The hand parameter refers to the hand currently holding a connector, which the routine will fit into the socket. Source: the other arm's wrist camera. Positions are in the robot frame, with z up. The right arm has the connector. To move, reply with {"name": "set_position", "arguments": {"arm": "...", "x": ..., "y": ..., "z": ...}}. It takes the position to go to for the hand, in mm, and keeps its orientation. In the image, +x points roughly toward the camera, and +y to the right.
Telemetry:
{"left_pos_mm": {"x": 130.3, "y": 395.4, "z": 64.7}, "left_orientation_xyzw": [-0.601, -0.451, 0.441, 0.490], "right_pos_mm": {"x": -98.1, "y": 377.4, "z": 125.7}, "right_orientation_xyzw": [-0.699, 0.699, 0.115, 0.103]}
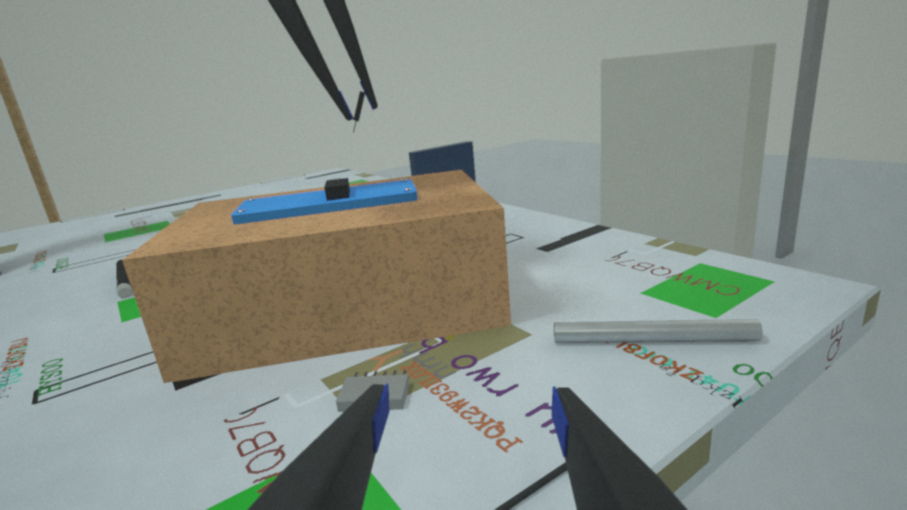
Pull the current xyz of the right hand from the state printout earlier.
{"x": -98.1, "y": 377.4, "z": 125.7}

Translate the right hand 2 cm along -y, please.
{"name": "set_position", "arguments": {"arm": "right", "x": -98.1, "y": 357.4, "z": 125.7}}
